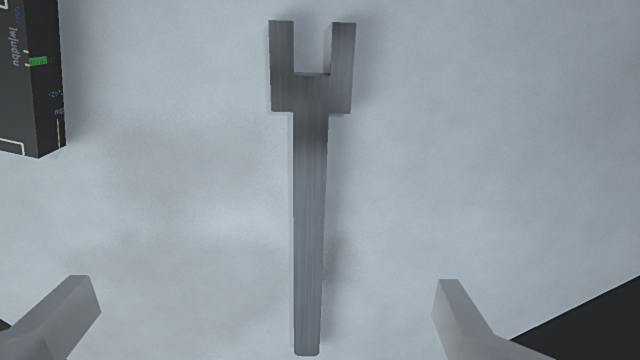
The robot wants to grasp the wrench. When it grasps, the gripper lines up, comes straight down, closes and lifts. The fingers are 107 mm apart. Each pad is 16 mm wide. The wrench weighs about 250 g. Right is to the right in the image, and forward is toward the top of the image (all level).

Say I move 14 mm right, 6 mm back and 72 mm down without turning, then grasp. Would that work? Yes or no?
Yes

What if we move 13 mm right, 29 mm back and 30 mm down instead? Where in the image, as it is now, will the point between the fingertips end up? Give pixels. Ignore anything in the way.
[311, 297]

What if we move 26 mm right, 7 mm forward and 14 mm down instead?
[344, 252]

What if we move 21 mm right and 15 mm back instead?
[331, 331]

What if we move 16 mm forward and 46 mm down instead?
[279, 187]

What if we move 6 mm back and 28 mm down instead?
[276, 256]

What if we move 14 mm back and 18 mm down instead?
[274, 289]
